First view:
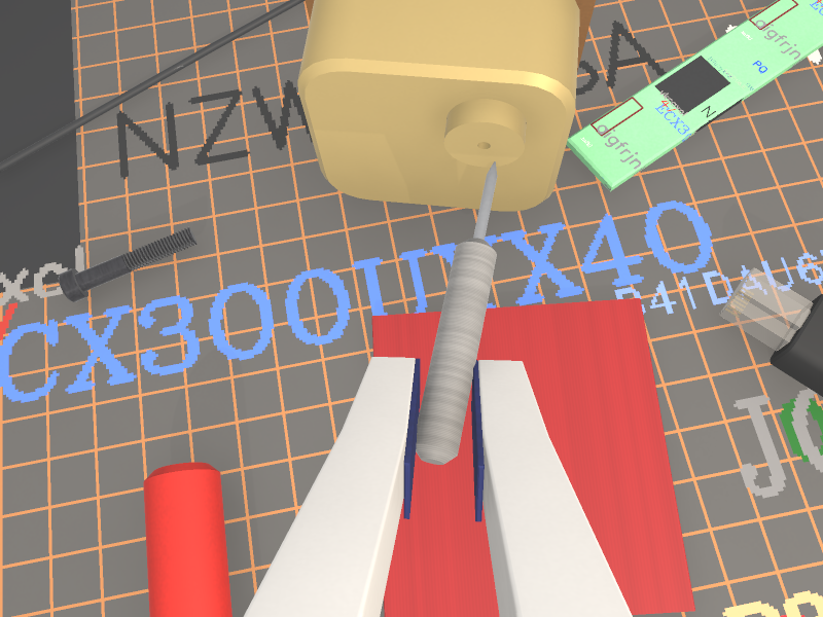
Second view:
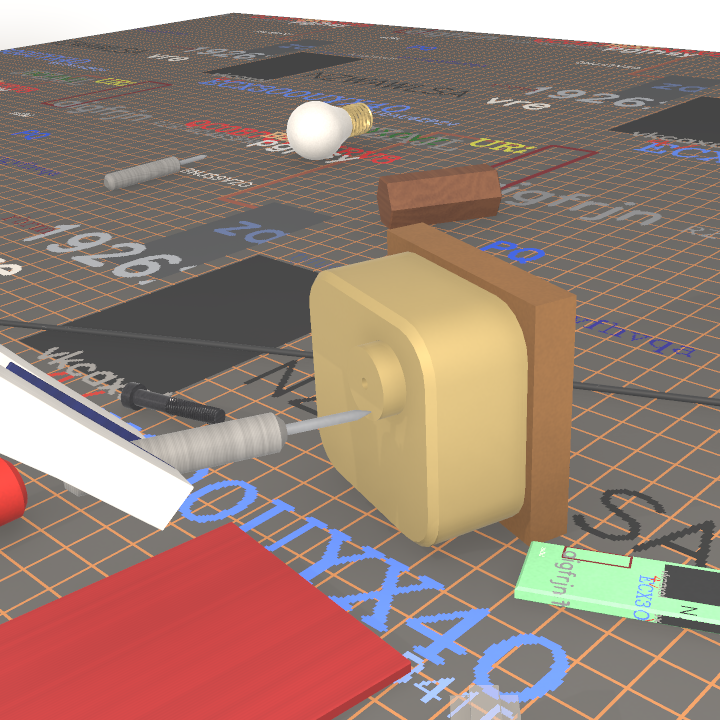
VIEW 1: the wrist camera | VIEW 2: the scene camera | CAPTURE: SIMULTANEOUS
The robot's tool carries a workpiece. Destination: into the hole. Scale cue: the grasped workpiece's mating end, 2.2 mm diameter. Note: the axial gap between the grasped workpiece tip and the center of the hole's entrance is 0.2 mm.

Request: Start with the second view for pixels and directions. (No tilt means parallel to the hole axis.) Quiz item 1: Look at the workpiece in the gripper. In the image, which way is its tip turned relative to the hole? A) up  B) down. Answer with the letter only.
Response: B

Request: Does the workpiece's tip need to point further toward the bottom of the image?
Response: No

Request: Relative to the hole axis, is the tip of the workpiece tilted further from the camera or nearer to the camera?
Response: nearer

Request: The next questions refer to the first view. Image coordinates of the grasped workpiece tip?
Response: (494, 162)

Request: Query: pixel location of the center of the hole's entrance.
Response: (484, 145)

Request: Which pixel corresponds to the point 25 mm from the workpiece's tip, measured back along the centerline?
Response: (472, 268)

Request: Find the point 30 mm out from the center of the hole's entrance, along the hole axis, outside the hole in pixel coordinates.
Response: (470, 282)

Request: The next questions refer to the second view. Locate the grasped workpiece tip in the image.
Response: (370, 411)

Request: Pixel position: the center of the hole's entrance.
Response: (364, 383)

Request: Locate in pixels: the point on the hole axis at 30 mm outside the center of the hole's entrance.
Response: (231, 421)

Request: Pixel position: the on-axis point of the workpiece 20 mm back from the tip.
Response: (280, 431)

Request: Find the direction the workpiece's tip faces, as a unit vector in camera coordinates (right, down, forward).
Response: [0.92, -0.18, 0.34]

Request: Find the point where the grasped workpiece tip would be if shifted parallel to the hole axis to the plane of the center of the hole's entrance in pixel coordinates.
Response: (371, 411)

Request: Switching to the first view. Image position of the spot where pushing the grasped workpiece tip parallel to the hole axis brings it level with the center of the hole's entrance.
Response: (494, 161)

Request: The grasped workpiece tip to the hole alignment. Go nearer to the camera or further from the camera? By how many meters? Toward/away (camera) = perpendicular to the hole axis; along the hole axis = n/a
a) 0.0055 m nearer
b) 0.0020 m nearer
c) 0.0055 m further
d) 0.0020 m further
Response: a
